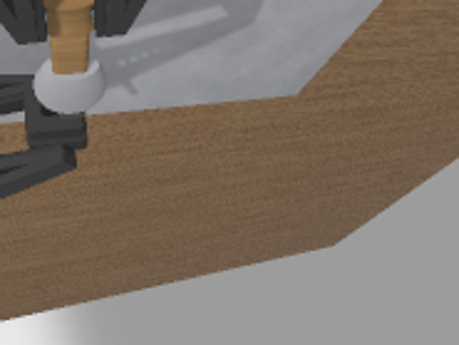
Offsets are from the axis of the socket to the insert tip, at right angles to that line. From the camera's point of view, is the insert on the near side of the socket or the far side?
The near side.
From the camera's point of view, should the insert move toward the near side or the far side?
Toward the far side.
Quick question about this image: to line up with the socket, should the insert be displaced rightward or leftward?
It should be displaced leftward.
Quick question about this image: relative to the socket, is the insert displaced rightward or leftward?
It's displaced rightward.
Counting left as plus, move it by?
6.1 mm
